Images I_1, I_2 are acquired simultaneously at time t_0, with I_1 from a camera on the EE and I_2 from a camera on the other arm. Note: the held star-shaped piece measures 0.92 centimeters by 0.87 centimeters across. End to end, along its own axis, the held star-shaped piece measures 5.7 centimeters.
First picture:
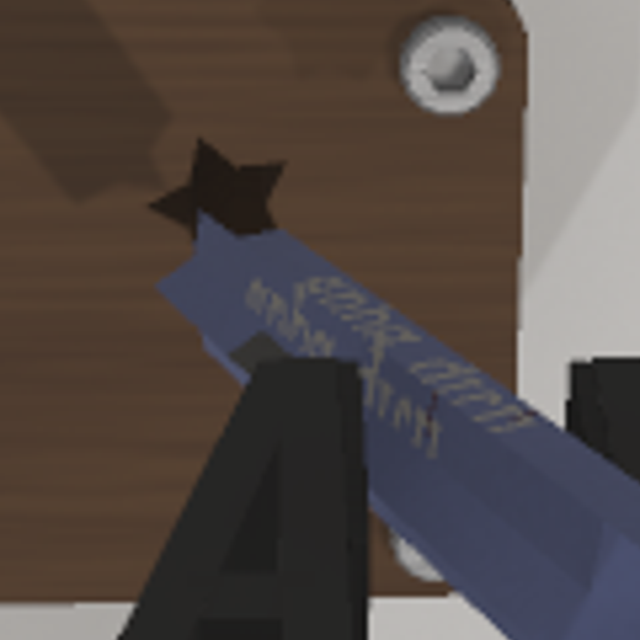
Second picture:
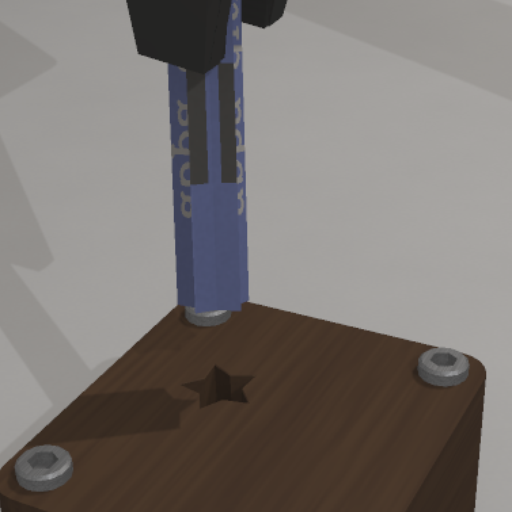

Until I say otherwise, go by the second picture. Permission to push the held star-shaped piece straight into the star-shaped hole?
Not yet. Swing the held star-shaped piece's back end 18° toward the viewer, pivoting on its tip. Then slide it straight in.
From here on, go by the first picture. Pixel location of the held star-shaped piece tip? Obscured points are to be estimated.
[225, 278]
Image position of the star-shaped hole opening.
[223, 205]
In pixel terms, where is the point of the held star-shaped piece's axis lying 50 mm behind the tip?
[561, 558]
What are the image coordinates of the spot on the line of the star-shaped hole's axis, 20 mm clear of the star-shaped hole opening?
[229, 325]
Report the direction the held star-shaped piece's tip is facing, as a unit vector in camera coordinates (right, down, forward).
[-0.31, -0.15, 0.94]
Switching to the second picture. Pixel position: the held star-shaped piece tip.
[214, 305]
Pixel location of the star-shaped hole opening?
[219, 386]
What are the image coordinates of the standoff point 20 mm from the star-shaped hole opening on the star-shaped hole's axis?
[212, 253]
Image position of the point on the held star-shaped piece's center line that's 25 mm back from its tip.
[207, 105]
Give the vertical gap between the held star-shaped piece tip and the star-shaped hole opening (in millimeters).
13 mm
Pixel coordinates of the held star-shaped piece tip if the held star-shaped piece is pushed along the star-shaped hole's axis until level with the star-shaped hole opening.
[219, 386]
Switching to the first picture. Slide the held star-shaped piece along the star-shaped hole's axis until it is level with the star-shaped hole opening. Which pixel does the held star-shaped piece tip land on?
[221, 206]
